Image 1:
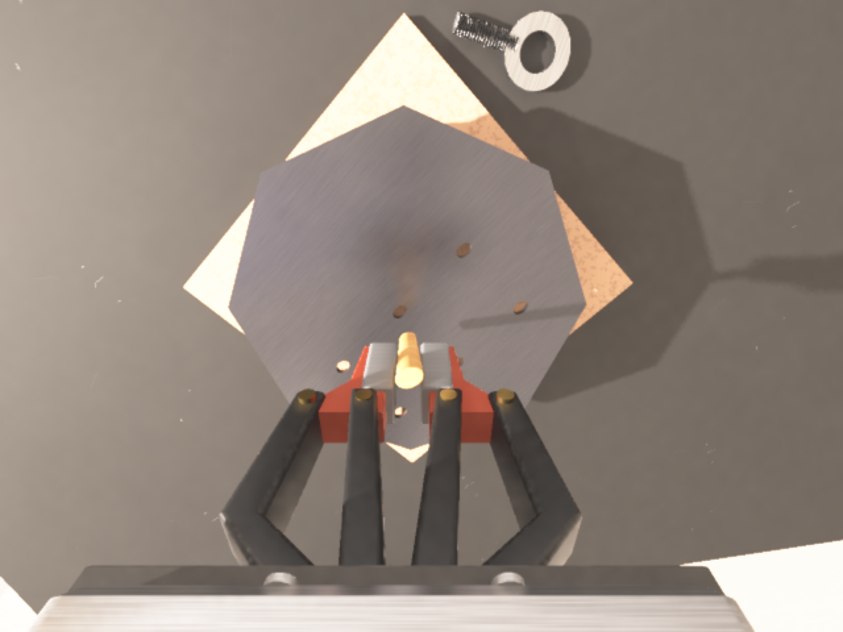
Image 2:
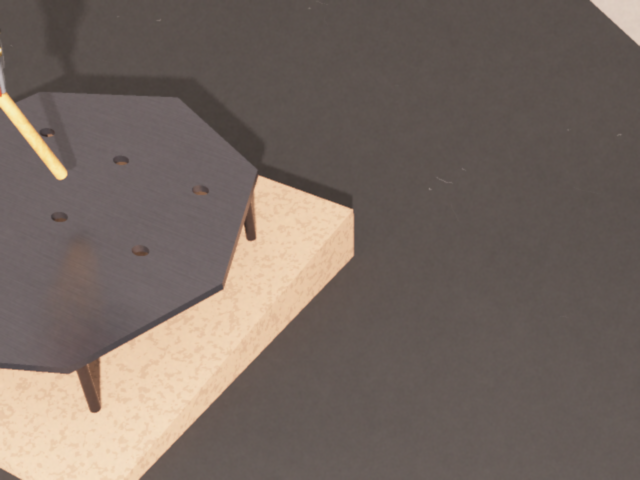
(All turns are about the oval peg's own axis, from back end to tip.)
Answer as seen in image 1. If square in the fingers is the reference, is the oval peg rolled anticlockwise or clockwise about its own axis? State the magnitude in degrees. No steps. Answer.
Anticlockwise, 20°
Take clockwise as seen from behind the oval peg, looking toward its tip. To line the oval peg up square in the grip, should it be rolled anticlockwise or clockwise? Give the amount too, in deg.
Clockwise, 20°
